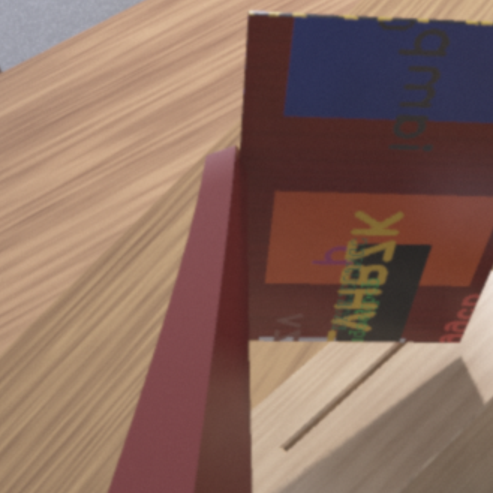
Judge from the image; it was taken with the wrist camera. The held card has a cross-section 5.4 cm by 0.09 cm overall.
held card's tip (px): (345, 340)
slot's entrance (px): (369, 371)
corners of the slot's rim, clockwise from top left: (284, 444), (442, 302), (447, 304), (288, 448)
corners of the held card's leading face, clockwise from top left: (234, 338), (453, 340), (453, 343), (234, 341)
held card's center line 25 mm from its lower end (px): (362, 272)
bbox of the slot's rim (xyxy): [284, 302, 447, 448]
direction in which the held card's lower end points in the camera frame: [-0.07, 0.73, 0.68]
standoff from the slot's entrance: 13.4 mm
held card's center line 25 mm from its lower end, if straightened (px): (308, 263)
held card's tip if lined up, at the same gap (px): (352, 334)
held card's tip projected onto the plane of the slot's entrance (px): (362, 378)

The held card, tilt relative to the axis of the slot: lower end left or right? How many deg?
22° left

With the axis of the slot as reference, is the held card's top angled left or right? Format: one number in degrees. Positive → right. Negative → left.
+22

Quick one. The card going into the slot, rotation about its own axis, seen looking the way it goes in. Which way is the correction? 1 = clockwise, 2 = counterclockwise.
2

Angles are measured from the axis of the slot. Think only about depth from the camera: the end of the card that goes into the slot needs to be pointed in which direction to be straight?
Toward the camera

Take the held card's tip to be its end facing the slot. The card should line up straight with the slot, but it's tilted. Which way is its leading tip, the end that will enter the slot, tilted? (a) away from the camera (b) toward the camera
a
